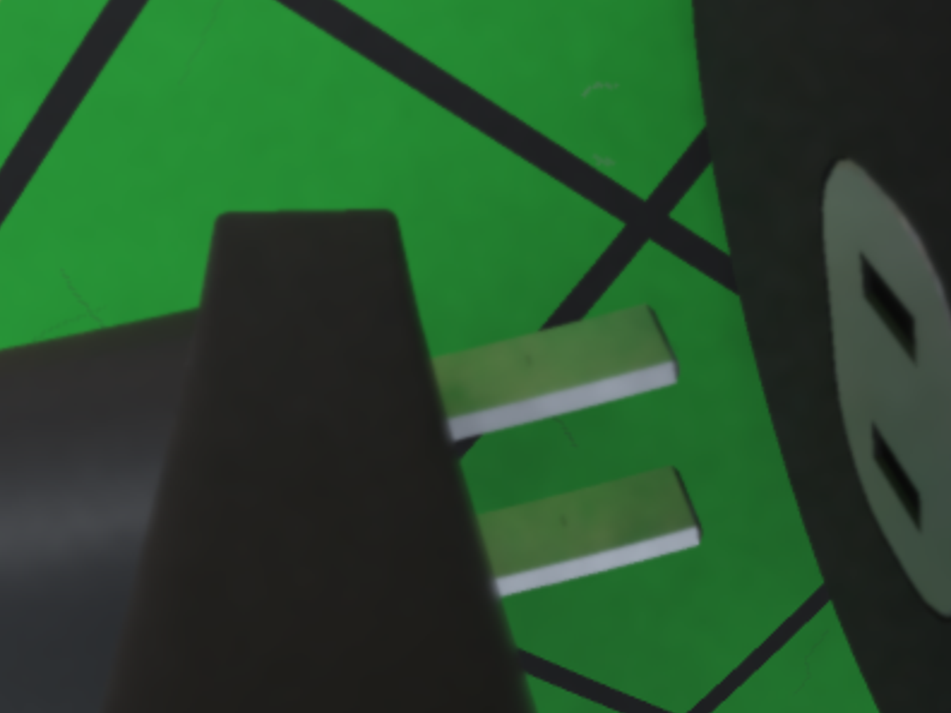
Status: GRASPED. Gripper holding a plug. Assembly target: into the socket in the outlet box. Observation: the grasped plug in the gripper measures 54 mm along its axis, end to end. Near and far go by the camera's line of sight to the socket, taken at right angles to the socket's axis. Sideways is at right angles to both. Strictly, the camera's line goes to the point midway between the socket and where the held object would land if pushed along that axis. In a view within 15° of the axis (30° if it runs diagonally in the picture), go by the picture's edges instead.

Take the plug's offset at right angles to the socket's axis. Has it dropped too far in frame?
No
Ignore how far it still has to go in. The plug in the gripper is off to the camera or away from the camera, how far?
Away from the camera, 2.5 mm.
